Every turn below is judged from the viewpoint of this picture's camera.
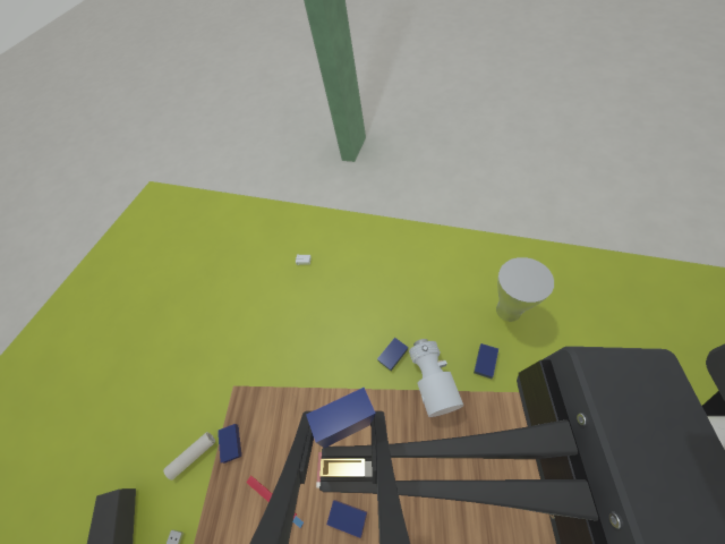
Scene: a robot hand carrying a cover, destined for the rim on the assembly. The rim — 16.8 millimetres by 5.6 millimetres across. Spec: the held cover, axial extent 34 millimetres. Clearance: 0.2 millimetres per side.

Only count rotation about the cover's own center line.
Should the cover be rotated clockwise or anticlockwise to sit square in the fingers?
clockwise
